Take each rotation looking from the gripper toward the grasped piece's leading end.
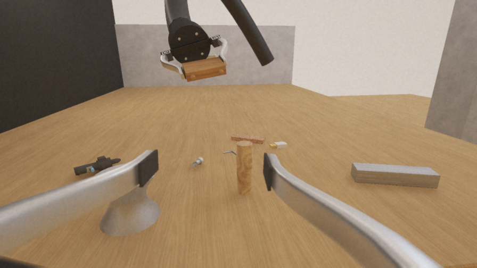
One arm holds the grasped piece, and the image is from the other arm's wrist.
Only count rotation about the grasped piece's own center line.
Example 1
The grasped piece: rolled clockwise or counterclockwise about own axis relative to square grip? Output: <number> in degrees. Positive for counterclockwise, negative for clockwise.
7

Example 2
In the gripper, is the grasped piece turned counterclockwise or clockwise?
Counterclockwise
